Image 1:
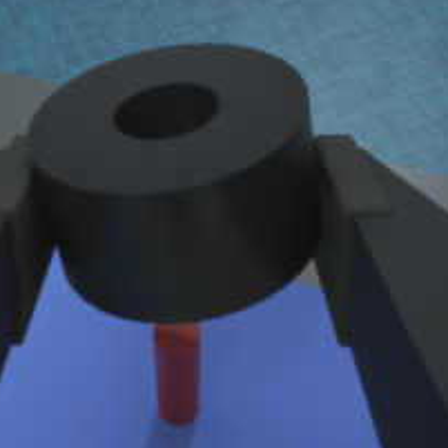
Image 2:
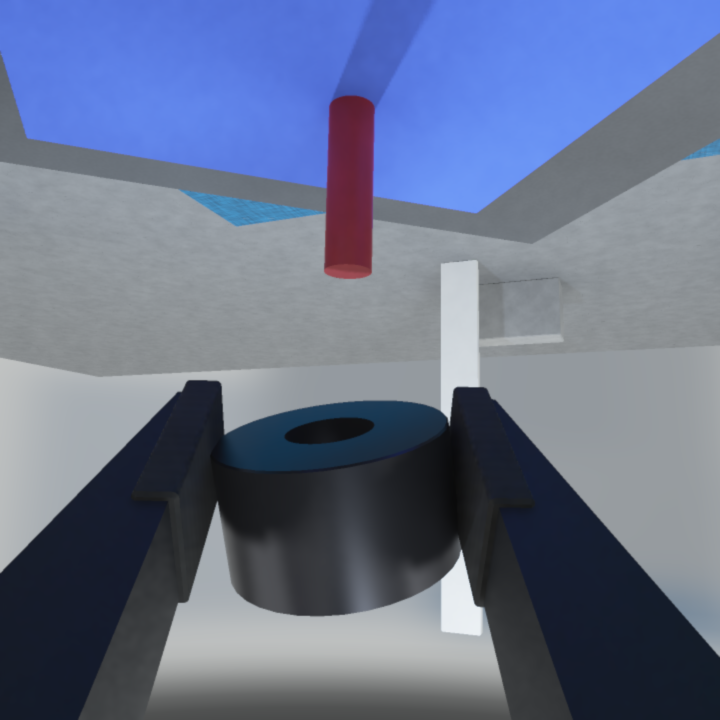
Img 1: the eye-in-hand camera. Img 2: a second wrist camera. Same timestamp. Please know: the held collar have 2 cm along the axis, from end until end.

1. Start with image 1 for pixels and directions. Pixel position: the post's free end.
(176, 331)
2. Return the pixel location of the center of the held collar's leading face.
(190, 234)
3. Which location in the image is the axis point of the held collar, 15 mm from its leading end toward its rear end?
(172, 144)
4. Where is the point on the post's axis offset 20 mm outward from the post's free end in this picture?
(174, 264)
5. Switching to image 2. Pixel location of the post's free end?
(347, 271)
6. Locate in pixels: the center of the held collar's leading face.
(329, 430)
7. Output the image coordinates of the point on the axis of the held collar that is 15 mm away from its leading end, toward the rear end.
(341, 521)
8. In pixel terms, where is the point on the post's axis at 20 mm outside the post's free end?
(344, 397)
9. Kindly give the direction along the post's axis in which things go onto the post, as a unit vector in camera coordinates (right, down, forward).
[0.02, -0.98, 0.17]
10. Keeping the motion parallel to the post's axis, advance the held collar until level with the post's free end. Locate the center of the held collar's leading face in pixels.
(333, 274)
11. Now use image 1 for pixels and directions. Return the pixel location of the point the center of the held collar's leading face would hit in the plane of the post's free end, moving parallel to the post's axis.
(190, 320)
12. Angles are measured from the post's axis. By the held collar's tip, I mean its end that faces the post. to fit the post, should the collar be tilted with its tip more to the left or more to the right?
left
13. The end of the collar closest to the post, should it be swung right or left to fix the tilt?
It should be swung left.
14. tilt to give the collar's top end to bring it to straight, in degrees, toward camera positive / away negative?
+19°
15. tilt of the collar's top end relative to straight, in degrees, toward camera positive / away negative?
-19°
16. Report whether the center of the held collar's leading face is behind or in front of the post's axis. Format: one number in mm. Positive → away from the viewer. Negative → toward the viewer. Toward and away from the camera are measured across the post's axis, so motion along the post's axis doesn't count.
1.8
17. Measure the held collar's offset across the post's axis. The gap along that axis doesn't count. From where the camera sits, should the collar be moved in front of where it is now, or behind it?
in front
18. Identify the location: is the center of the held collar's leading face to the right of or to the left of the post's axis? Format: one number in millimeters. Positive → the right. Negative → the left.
2.3
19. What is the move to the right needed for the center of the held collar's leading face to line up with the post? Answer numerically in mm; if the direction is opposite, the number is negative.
-2.3
